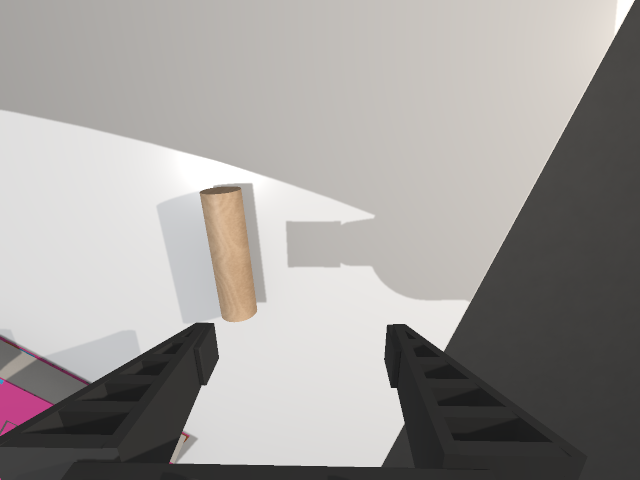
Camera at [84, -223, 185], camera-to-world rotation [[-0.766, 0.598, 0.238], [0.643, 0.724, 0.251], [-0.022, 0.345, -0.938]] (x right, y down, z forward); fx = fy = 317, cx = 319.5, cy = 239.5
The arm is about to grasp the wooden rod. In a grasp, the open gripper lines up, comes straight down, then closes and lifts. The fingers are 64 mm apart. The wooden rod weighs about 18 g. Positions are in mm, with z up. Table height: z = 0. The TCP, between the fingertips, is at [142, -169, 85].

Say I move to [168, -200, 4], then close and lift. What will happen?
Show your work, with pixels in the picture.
Open fingertips: [194, 246] and [298, 247]
Their height above the table: 4 mm
Way in: clear.
The fingers overlap it by 18 mm from their tips.
Width at the pads: 22 mm
Once gripped, the pads press on it head-on.
Weight: about 18 g
Center of mass: [230, 255], 3 mm horizontally from the middle of where it's gripped
The pads can hold that.
Answer: It's held firmly, and lifts cleanly.

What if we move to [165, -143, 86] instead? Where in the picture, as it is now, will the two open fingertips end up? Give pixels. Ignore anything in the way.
[223, 410] and [377, 412]

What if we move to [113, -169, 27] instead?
[289, 243] and [410, 243]
